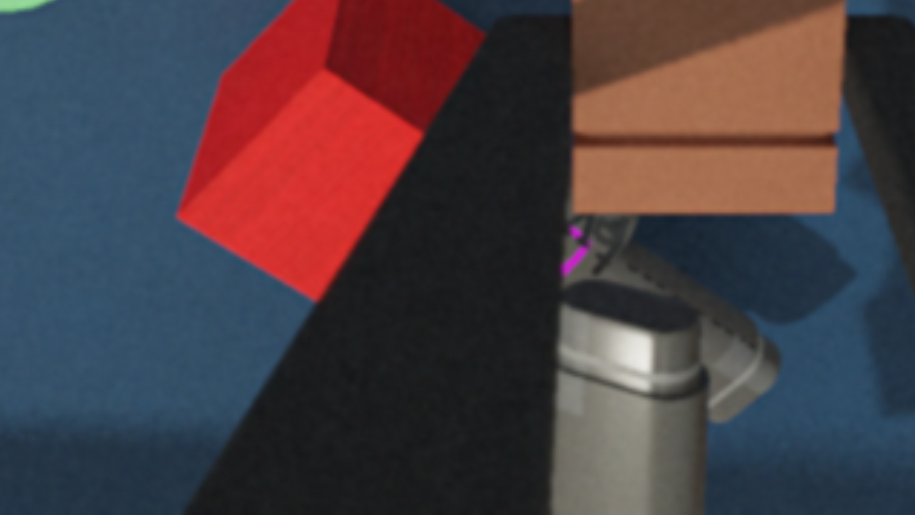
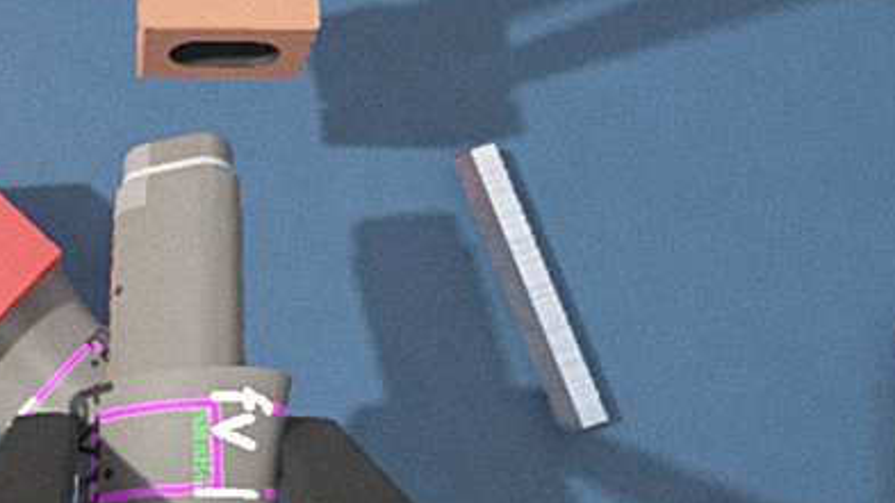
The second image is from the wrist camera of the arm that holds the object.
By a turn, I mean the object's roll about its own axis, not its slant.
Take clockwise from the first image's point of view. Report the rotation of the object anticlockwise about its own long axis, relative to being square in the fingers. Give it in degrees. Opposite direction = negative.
-25.8

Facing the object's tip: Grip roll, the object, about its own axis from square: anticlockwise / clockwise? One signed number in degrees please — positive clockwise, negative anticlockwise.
25.8

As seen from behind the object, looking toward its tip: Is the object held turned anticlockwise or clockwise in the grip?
anticlockwise
